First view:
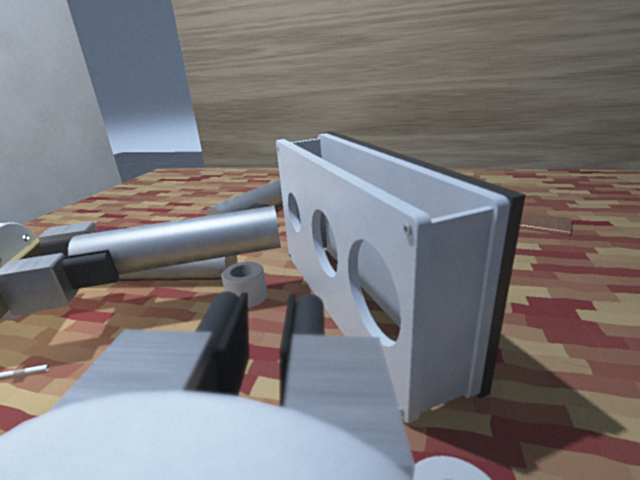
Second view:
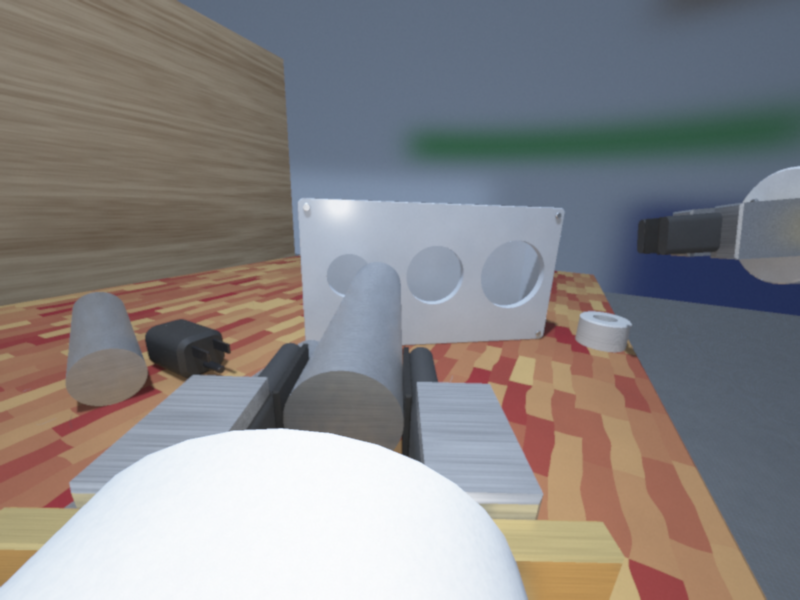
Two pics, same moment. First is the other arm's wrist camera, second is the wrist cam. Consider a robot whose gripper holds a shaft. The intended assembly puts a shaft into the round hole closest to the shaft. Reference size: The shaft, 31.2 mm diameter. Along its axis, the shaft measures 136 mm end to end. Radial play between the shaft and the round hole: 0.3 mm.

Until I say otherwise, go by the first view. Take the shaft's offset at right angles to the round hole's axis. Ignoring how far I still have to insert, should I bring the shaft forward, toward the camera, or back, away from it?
I should bring it back.

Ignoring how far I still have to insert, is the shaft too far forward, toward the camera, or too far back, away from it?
It's too far forward.

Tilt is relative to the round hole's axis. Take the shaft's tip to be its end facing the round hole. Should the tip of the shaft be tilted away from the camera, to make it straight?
Yes

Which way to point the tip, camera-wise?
Away from the camera.

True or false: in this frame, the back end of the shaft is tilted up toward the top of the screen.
True

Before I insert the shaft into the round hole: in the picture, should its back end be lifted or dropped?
Dropped

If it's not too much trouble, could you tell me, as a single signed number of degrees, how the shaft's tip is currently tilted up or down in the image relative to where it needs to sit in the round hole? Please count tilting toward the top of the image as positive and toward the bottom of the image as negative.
-3°

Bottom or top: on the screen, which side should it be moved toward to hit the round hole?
top

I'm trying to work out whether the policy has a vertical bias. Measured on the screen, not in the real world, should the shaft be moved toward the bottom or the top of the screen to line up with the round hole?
Top

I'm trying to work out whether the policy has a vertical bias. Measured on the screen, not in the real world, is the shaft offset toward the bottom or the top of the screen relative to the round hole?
Bottom
